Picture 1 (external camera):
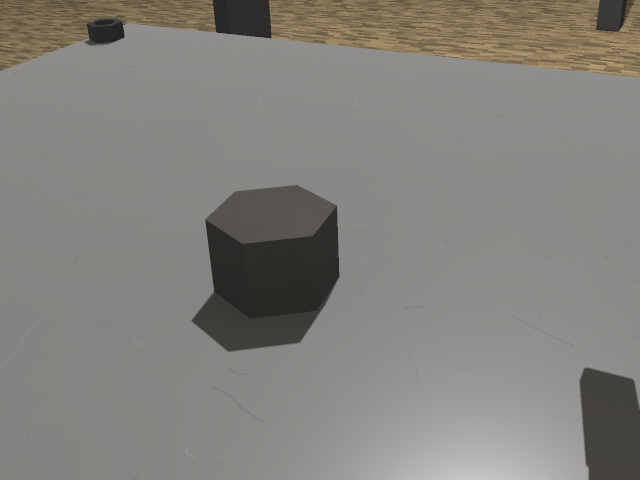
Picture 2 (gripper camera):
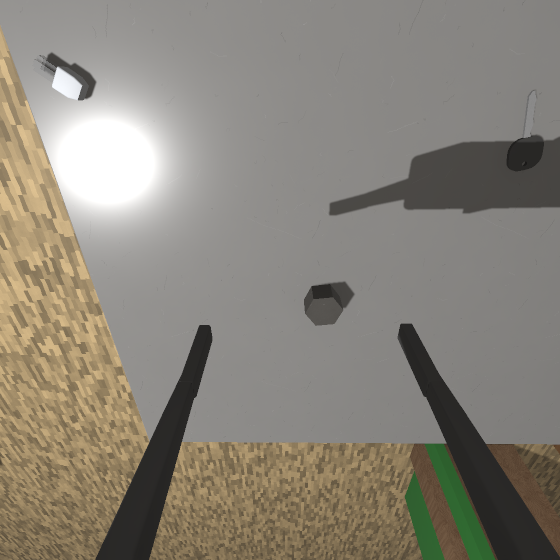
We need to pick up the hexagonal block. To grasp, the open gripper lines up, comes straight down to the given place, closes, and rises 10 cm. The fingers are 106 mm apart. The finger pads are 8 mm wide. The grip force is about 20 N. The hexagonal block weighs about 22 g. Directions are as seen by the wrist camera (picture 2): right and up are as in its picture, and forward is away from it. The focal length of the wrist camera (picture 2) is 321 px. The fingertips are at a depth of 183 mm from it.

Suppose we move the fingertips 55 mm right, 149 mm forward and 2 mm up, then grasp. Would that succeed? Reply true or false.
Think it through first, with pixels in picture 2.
Open fingertips: (295, 307) and (398, 306)
Their height above the table: 15 mm
Way in: clear.
The fingers overlap it by 10 mm from their tips.
Width at the pads: 37 mm
Once gripped, the pads press on it about 10° from head-on.
Weight: about 22 g
Center of mass: (322, 304), 1 mm horizontally from the middle of where it's gripped
The pads can hold that.
Answer: true
